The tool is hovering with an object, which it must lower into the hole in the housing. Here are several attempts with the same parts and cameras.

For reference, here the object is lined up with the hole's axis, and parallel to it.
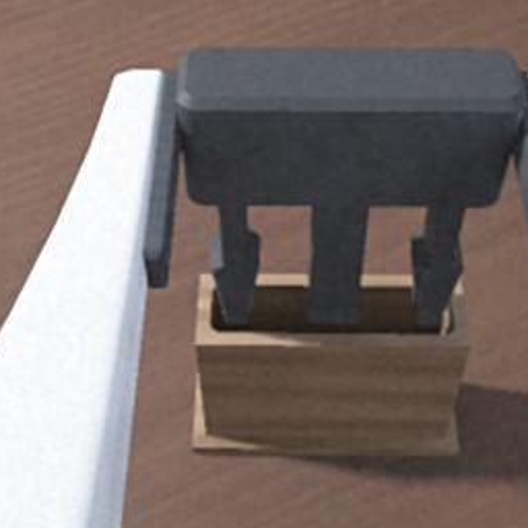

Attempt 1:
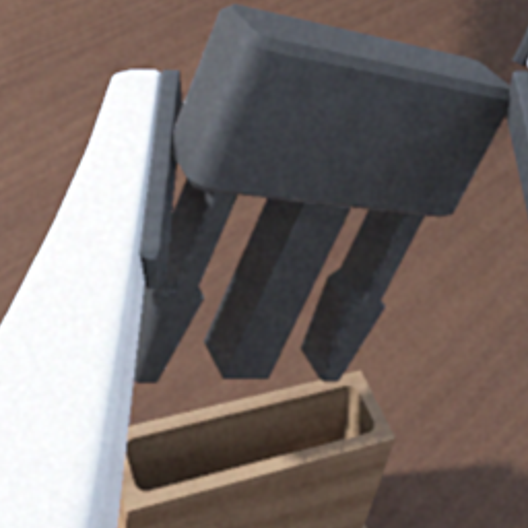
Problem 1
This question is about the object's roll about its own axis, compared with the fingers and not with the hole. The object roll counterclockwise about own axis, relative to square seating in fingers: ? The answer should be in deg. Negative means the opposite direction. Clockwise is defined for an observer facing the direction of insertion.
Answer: 26
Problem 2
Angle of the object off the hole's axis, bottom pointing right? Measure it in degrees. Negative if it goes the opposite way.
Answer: -12
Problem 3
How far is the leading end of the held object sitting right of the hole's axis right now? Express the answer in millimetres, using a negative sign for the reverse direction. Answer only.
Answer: -4
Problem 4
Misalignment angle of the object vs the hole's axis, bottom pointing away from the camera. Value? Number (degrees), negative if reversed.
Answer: -17
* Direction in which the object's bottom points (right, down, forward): [-0.36, 0.86, 0.37]

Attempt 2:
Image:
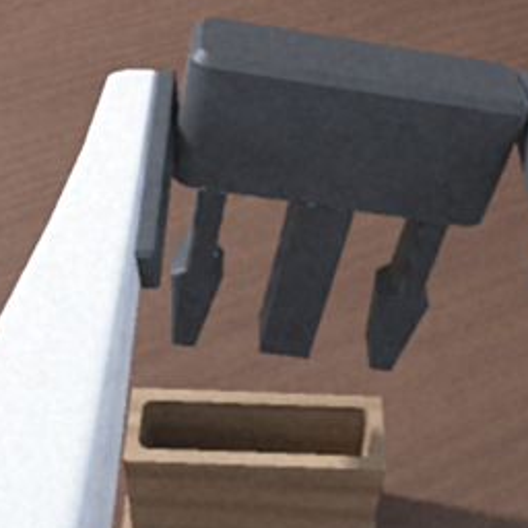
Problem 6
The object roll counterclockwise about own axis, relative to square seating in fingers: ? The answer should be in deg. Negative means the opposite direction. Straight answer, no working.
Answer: 1
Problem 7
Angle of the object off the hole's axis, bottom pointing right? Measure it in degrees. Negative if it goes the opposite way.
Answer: -7
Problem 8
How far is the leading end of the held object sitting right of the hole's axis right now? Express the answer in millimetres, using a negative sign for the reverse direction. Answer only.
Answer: 3
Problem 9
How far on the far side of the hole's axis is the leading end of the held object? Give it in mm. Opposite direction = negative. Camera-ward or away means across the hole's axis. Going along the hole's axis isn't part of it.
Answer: 2
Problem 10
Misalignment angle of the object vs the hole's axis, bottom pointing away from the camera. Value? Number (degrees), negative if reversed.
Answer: -9
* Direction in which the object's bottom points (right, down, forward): [-0.18, 0.80, 0.57]

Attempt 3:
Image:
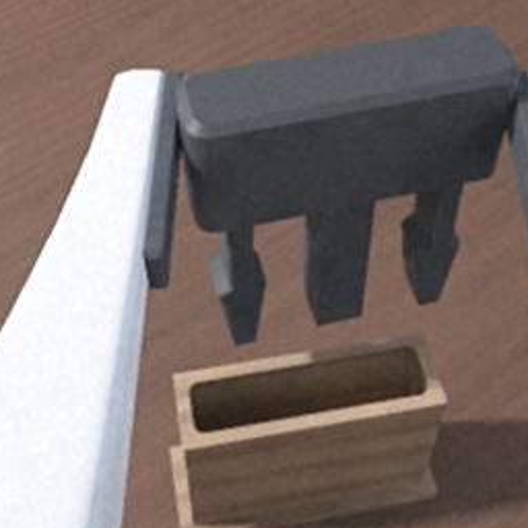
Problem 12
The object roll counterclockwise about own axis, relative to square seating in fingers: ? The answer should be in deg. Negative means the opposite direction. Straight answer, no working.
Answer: 15
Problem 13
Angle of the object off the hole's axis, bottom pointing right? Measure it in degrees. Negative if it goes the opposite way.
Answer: 1
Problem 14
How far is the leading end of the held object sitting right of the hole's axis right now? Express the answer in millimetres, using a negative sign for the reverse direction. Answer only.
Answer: 2
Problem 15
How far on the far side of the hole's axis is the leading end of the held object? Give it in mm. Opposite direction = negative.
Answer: 7
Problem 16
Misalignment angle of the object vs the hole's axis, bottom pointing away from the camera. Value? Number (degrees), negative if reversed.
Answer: 0
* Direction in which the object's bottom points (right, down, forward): [0.01, 0.69, 0.72]
